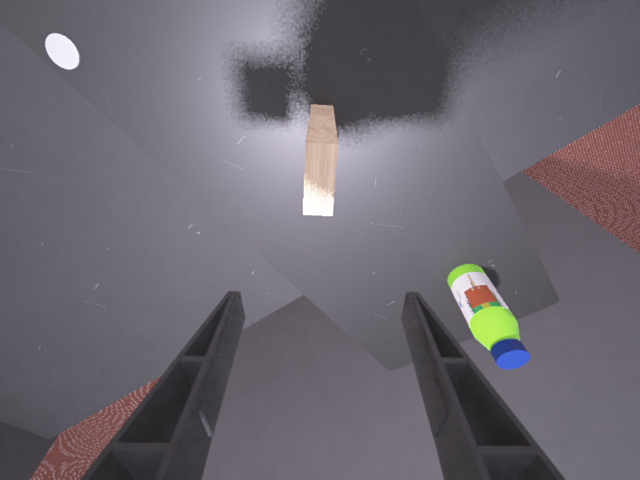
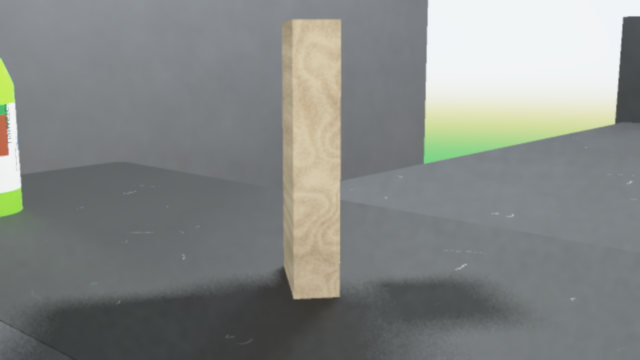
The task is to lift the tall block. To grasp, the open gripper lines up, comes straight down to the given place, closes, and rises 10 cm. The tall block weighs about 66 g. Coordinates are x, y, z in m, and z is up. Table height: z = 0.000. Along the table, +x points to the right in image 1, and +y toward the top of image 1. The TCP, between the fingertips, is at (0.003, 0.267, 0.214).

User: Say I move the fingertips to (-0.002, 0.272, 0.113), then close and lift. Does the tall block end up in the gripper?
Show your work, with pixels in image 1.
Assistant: Open fingertips: (267, 183) and (362, 183)
Their height above the table: 0.113 m
Way in: clear.
The fingers overlap it by 0.003 m from their tips.
Width at the pads: 0.019 m
Once gripped, the pads press on it head-on.
Weight: about 66 g
Center of mass: (320, 152), 0.002 m horizontally from the middle of where it's gripped
The pads can hold that.
Answer: Yes

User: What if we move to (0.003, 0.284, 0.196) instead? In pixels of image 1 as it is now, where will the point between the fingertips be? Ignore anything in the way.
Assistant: (323, 240)

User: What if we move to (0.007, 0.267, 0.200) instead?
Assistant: (332, 279)

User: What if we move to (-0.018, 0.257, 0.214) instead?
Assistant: (269, 322)

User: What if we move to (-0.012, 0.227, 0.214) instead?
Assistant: (289, 366)
